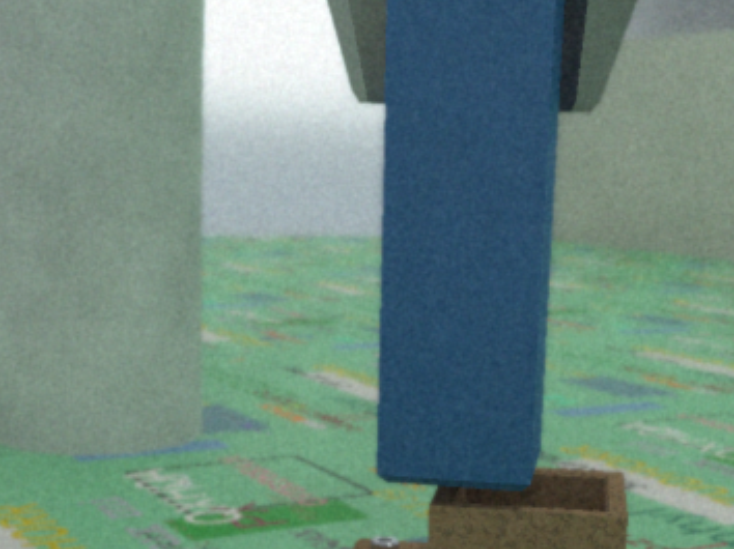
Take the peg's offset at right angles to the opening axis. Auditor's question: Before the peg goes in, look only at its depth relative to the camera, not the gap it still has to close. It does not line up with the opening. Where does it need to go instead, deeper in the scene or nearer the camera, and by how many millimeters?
Deeper in the scene, 3.7 mm

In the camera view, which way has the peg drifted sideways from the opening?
To the left

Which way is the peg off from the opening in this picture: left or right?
left

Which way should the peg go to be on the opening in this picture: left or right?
right
